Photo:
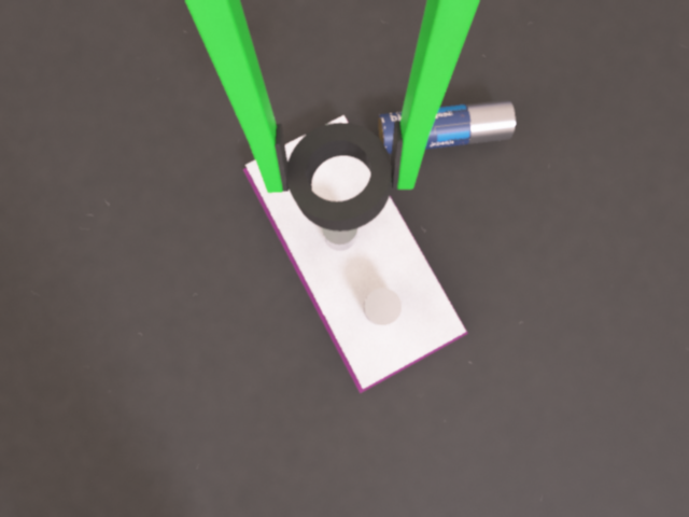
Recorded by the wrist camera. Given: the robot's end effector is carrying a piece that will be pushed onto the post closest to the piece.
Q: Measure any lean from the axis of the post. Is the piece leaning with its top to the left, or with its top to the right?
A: Top to the left
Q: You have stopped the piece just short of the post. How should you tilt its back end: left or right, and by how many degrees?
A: Right, 6°
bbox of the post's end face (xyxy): [321, 209, 357, 244]
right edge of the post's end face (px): [357, 226]
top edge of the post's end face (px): [339, 209]
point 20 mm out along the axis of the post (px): [339, 217]
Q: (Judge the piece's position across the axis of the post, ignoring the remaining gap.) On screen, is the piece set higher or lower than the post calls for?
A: higher
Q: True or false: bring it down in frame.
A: True
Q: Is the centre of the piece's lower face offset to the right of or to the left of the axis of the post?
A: right
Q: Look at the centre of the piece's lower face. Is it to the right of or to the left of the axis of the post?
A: right
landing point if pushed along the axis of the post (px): [342, 223]
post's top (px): [339, 226]
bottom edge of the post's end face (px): [339, 244]
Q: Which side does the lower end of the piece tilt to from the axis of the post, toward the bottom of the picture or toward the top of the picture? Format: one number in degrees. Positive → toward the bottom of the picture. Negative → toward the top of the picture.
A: +6
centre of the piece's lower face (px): [342, 184]
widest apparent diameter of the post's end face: 36 px
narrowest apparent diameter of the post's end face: 35 px
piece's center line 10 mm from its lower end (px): [338, 172]
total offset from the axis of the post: 2.4 mm
